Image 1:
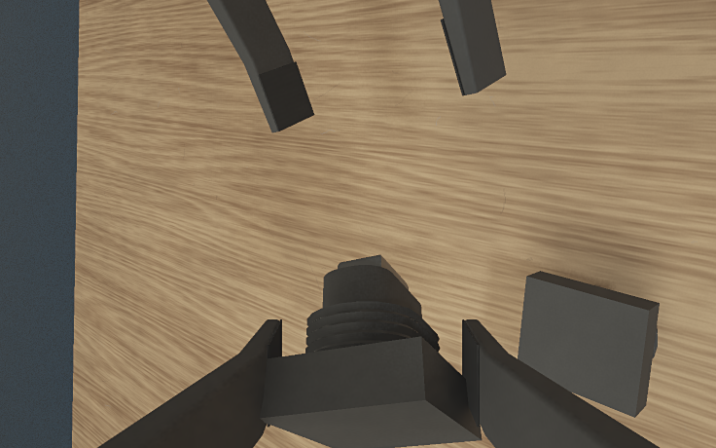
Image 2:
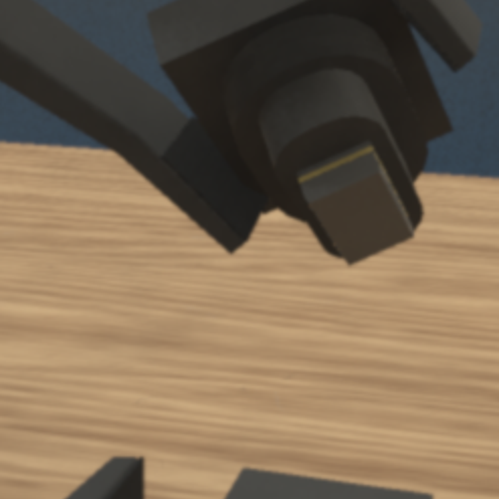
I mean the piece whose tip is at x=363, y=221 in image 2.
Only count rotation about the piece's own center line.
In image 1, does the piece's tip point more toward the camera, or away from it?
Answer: Away

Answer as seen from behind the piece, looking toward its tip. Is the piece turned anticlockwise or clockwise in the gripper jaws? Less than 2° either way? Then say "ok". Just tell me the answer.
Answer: Anticlockwise

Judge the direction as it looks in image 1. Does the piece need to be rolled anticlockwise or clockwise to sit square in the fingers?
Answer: Clockwise

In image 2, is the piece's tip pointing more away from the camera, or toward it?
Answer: Toward

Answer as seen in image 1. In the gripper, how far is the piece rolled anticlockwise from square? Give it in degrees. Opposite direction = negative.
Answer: 23

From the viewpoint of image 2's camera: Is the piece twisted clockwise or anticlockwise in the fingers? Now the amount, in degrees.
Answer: 23° clockwise
